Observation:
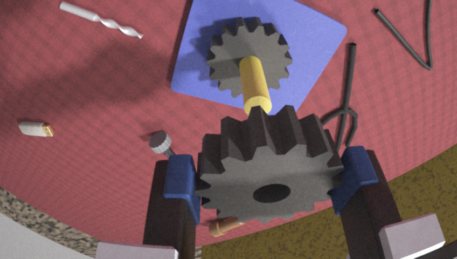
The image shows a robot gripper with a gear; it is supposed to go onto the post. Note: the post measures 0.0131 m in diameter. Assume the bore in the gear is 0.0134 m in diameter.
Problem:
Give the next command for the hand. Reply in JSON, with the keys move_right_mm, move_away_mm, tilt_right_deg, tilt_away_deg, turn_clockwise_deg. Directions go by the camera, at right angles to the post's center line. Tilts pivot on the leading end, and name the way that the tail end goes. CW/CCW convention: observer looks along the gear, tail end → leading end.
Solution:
{"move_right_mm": 0.0, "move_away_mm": 0.0, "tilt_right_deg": 0, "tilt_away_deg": 0, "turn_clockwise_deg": 0}
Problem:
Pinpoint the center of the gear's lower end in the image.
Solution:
[266, 156]
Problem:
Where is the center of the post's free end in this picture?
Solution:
[257, 107]
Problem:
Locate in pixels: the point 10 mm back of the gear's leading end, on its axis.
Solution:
[269, 178]
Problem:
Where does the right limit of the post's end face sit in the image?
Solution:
[271, 104]
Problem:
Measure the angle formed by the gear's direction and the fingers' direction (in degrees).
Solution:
2
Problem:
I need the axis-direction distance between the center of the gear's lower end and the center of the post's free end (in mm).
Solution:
29.7
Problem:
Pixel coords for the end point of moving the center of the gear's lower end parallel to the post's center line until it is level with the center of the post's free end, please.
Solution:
[257, 107]
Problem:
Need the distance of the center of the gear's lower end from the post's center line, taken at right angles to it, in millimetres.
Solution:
0.0
